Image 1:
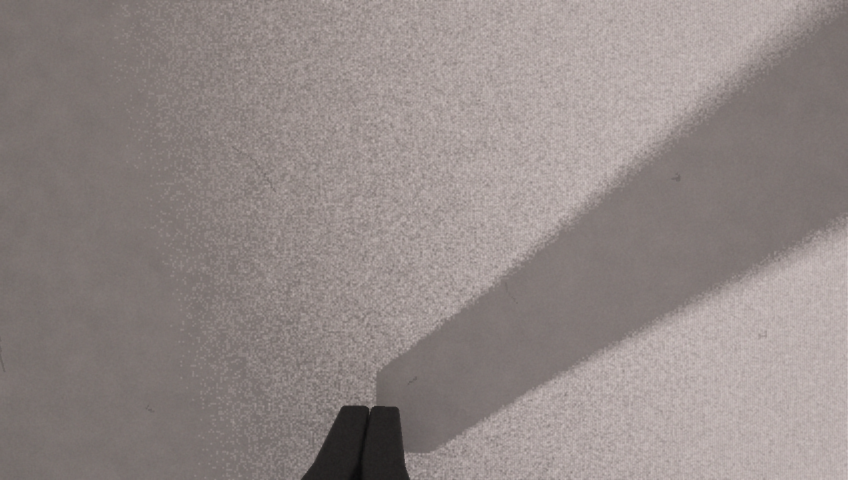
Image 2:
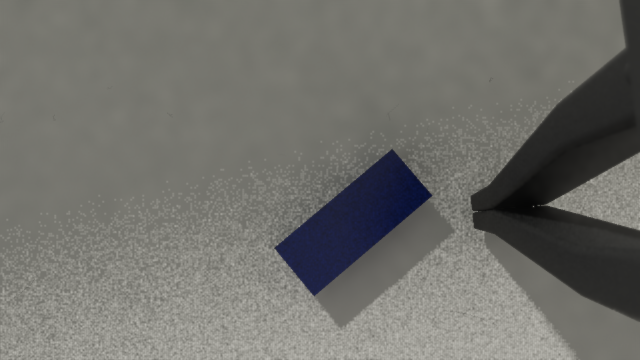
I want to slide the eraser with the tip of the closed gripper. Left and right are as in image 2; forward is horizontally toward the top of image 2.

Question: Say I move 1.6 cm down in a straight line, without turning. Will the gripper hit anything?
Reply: Yes
